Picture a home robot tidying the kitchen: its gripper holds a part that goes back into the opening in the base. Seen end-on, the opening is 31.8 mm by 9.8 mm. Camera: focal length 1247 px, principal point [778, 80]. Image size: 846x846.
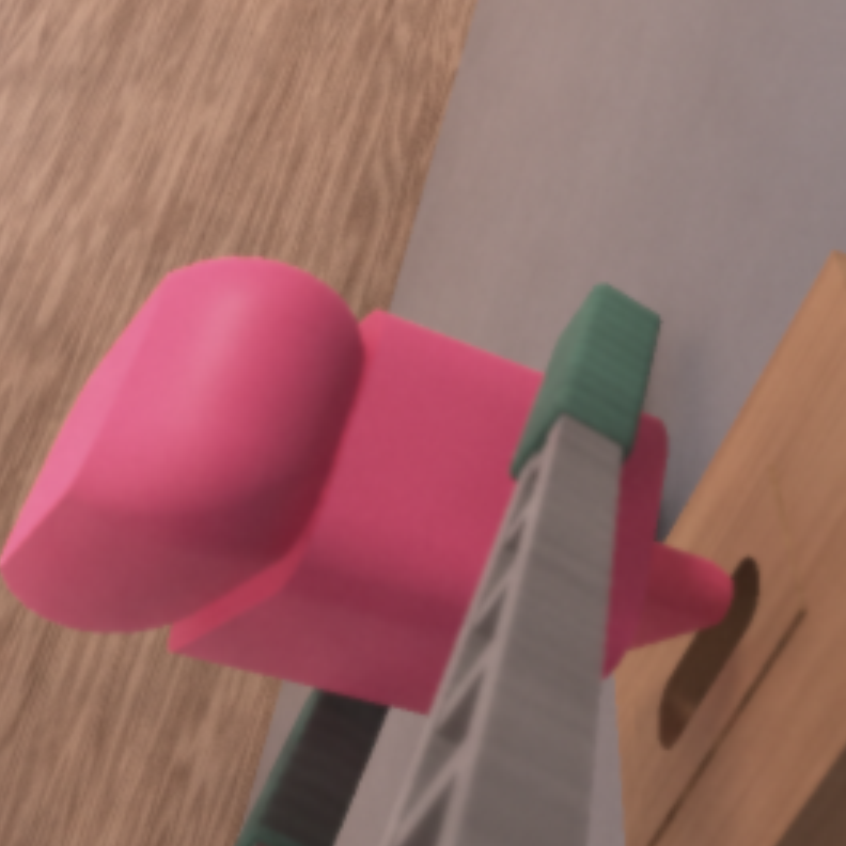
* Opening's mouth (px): [706, 654]
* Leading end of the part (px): [675, 612]
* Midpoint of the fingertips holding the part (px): [474, 520]
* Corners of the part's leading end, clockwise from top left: [629, 604], [734, 568], [728, 621], [621, 653]
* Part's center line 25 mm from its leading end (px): [502, 558]
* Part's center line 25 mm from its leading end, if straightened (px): [488, 576]
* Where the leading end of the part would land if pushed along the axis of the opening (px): [723, 621]

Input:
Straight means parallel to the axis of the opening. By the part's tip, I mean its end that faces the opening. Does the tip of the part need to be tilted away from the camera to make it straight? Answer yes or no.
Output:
no

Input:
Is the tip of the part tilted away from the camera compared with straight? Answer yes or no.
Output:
yes

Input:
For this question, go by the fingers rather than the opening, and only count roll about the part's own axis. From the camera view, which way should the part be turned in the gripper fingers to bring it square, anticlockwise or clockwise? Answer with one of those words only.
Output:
anticlockwise

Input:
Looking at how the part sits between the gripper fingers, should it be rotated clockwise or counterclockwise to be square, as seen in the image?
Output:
Counterclockwise

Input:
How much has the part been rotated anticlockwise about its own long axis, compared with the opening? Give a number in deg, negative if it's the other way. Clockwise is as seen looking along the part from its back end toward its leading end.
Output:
-28.5

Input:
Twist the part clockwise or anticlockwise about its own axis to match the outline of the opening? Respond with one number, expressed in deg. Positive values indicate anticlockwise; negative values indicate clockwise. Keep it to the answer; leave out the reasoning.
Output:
28.5

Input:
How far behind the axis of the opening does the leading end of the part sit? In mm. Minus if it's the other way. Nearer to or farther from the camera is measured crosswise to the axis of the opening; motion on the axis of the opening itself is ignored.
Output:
-3.4

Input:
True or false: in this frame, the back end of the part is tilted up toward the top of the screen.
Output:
True

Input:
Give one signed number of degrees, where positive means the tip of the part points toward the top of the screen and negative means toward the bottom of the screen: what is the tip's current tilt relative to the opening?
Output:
-5.0

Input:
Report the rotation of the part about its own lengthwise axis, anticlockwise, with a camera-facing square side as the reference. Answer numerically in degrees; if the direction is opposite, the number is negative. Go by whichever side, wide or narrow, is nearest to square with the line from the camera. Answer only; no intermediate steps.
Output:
17.4
